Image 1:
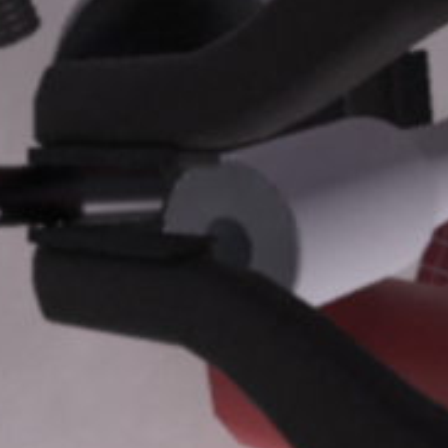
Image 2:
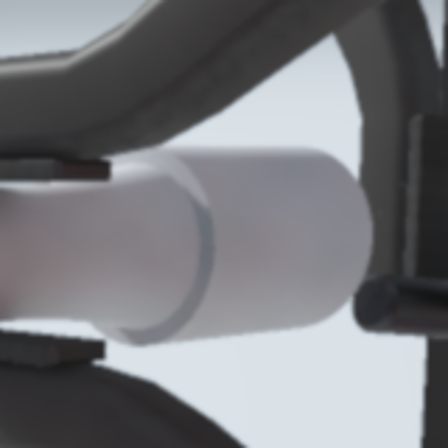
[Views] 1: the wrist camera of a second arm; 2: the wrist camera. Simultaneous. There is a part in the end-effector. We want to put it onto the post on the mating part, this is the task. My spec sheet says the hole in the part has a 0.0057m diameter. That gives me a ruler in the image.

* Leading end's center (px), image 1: (227, 247)
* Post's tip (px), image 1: (150, 190)
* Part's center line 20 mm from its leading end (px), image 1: (360, 199)
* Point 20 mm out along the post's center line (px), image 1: (307, 182)
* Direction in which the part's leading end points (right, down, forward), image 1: [-0.77, 0.30, -0.56]
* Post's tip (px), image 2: (369, 303)
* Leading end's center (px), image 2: (293, 238)
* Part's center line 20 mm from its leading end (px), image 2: (141, 246)
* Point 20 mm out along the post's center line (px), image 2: (192, 288)
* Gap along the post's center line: 4.7 mm
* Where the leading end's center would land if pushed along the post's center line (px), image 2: (332, 242)
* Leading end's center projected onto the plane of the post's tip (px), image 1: (188, 250)
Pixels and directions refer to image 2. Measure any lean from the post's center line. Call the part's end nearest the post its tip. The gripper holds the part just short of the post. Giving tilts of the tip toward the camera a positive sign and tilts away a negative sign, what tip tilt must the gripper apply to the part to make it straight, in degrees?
+10°
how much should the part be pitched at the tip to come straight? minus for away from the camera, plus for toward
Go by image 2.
+10°
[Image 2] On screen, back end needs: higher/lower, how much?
Higher, 6°
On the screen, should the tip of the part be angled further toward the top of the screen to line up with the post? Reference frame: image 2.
No
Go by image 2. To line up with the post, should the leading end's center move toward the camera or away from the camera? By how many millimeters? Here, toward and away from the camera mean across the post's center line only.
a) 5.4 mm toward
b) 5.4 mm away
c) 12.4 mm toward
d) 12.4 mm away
a
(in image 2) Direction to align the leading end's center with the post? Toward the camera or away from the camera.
Toward
